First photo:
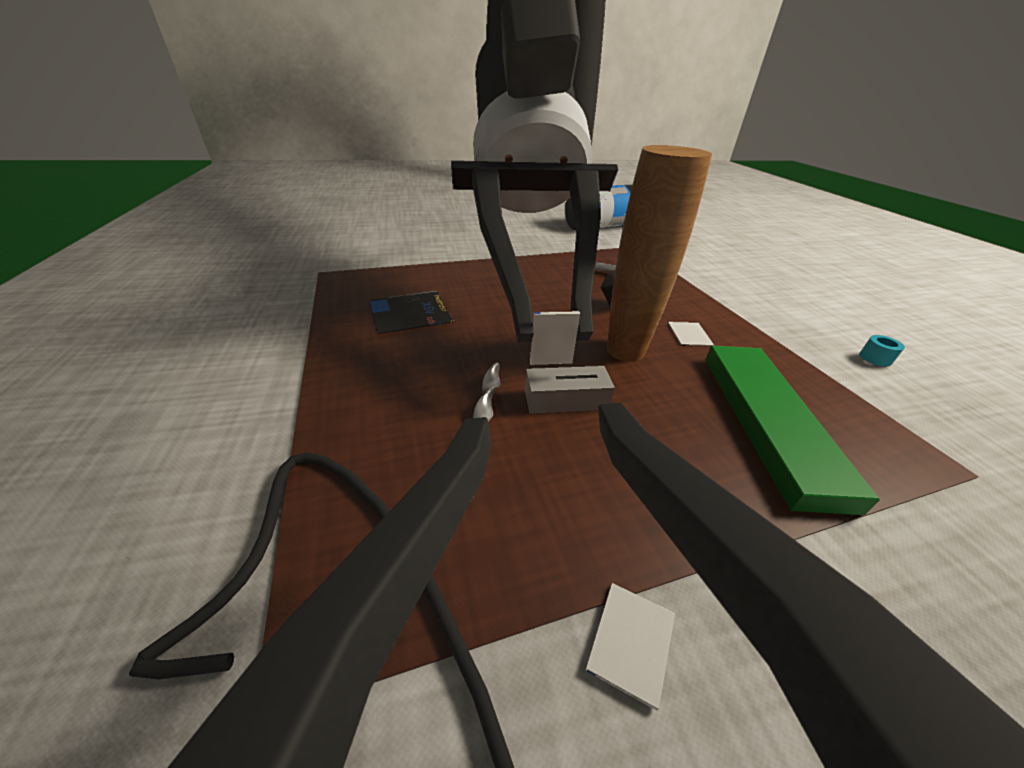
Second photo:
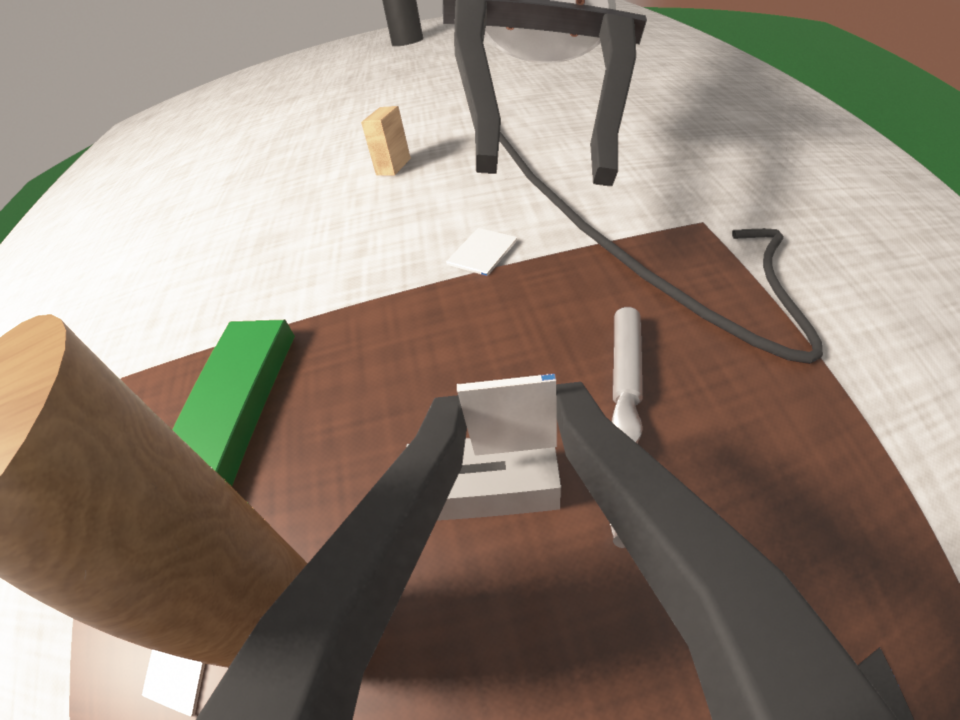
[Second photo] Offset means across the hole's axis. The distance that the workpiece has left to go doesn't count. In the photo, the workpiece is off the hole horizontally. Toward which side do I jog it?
The left side
